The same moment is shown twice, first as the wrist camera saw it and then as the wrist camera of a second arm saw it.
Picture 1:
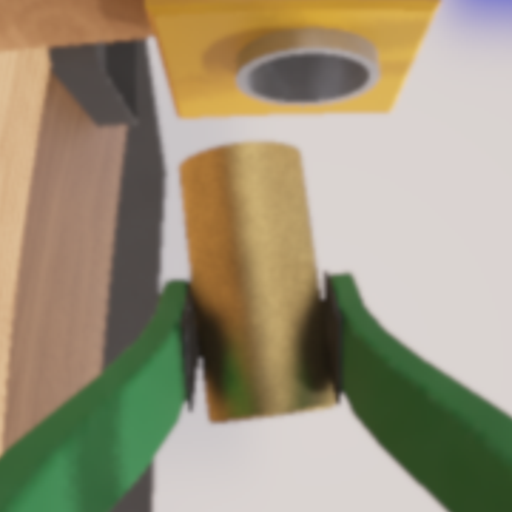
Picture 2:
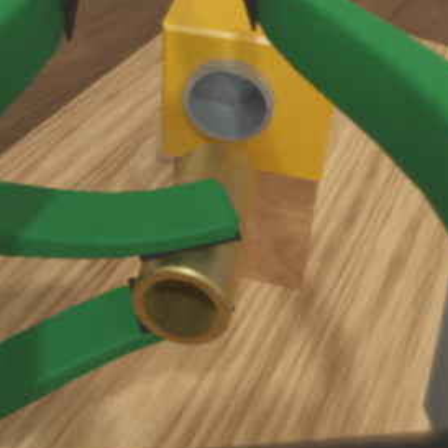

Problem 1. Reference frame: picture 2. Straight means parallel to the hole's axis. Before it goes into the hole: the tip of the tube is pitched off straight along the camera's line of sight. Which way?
Away from the lens

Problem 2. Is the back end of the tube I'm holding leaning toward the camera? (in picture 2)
Yes.

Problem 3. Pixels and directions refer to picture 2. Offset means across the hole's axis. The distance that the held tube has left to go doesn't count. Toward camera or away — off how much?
14 mm away from the camera.

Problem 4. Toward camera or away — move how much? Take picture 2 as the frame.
14 mm toward the camera.

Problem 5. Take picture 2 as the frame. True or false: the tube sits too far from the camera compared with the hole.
True

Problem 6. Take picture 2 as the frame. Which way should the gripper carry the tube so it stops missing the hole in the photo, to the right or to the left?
It should carry it to the left.

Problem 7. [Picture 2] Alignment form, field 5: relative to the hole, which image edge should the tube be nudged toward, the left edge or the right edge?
Left edge
